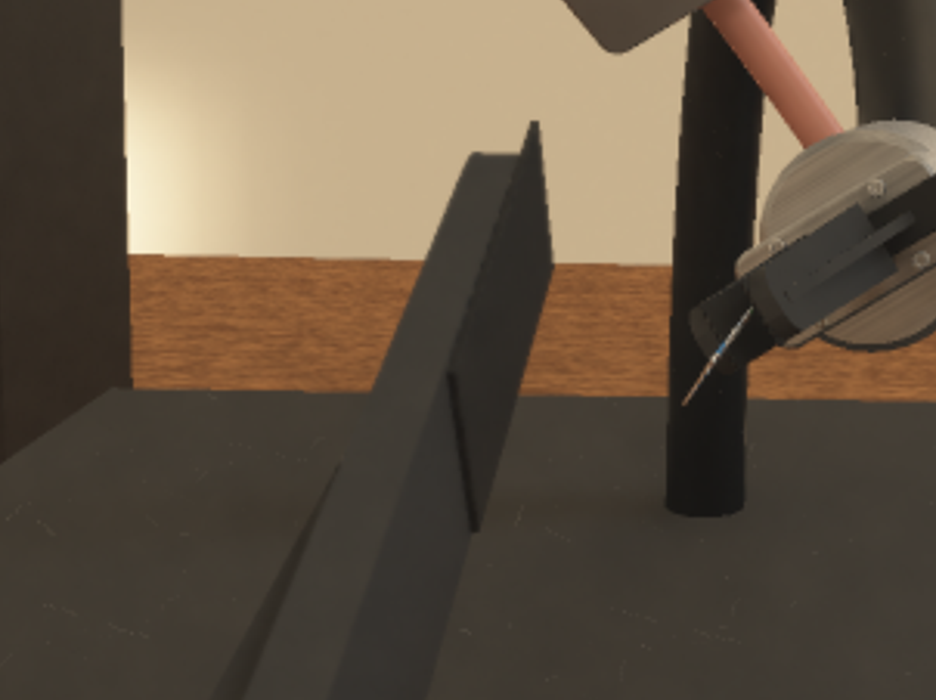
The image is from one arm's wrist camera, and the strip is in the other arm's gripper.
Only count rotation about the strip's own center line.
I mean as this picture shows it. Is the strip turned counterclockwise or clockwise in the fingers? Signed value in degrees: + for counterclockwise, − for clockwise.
25
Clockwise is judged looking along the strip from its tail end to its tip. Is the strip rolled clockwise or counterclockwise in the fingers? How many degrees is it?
25° clockwise
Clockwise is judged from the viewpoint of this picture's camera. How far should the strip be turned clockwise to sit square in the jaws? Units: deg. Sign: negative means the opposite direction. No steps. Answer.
25
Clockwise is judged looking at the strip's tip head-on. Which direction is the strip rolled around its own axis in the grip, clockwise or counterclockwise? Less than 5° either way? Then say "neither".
counterclockwise
